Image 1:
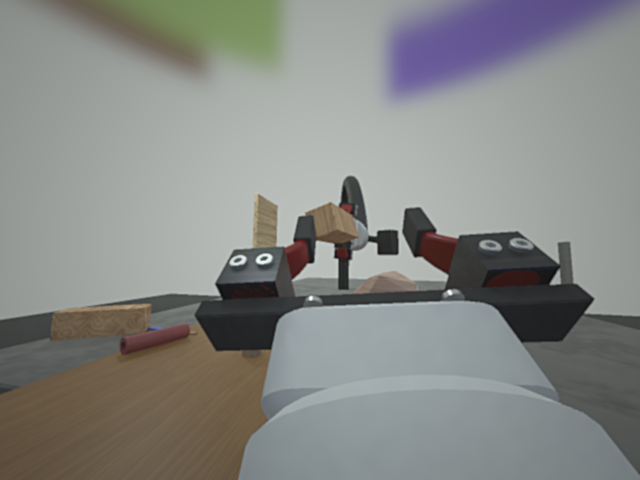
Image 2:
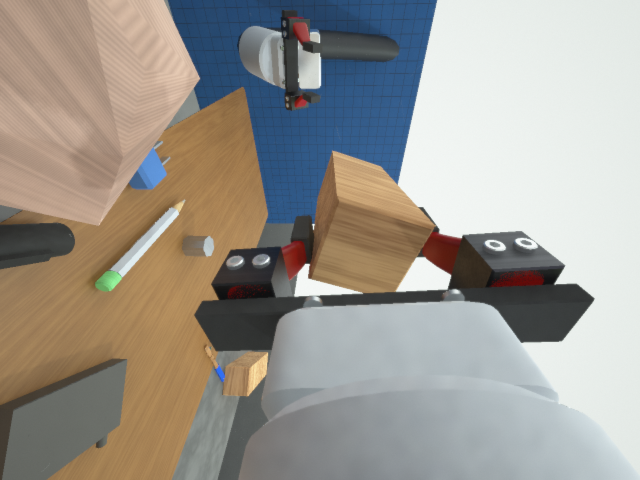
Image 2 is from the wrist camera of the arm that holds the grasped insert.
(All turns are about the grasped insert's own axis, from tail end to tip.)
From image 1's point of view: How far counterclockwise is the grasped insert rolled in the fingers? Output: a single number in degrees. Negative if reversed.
23
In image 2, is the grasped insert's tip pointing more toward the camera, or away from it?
away
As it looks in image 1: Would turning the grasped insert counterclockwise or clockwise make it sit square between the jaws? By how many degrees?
clockwise, 23°
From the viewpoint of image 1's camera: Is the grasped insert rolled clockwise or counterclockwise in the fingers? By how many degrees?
counterclockwise, 23°
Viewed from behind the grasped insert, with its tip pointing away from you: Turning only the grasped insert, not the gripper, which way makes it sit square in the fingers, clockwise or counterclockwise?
counterclockwise
